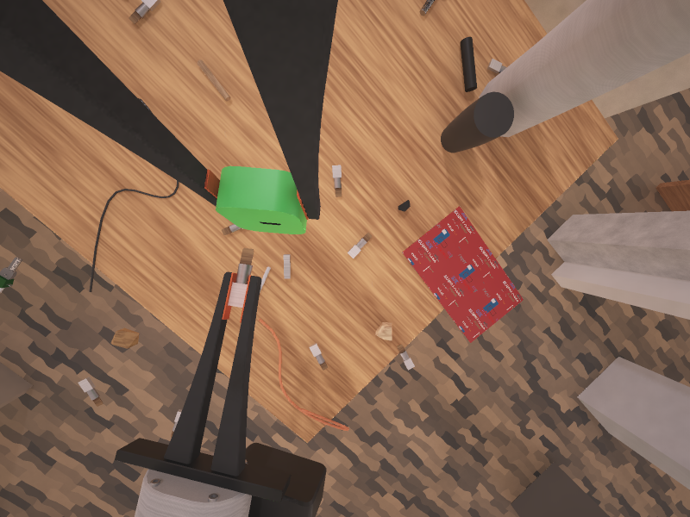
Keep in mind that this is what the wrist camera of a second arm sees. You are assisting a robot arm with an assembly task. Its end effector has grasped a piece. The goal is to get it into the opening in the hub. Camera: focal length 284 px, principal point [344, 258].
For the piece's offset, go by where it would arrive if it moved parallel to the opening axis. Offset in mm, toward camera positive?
-72 mm
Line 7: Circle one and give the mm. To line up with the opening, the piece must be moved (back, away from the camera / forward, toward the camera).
Forward, toward the camera, 72 mm
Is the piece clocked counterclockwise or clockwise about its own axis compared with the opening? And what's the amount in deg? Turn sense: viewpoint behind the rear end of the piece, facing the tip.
Unclear from this view: probably between 11 deg clockwise and 25 deg counterclockwise. I'd look again from closer, or from another side.
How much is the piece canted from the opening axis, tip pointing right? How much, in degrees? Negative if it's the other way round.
4
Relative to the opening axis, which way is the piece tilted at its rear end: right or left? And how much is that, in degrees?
4 deg left
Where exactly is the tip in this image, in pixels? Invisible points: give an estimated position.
[249, 248]
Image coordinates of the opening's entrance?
[270, 223]
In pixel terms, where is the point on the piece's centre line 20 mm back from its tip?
[243, 278]
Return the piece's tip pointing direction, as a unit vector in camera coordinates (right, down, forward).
[0.15, -0.98, 0.14]
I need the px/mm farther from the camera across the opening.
0.5
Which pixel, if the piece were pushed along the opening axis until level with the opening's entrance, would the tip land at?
[249, 245]
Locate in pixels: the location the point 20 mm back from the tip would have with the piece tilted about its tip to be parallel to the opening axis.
[245, 278]
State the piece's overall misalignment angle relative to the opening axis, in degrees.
4
